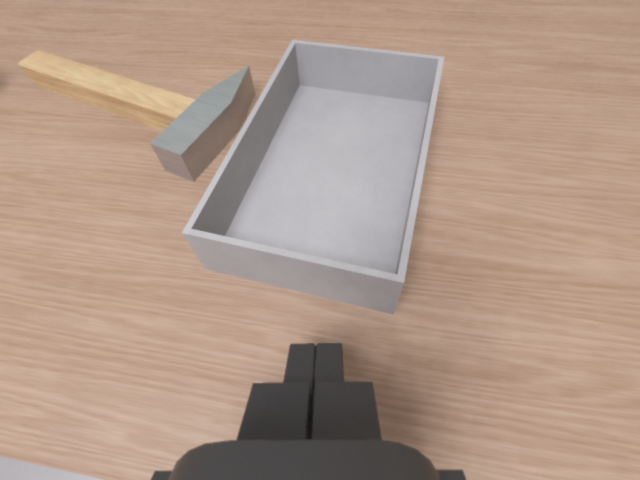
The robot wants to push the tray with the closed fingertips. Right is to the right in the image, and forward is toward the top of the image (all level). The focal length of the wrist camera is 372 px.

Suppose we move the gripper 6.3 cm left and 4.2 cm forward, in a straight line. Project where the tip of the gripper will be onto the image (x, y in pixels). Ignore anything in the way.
(204, 276)

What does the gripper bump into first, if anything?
Nothing
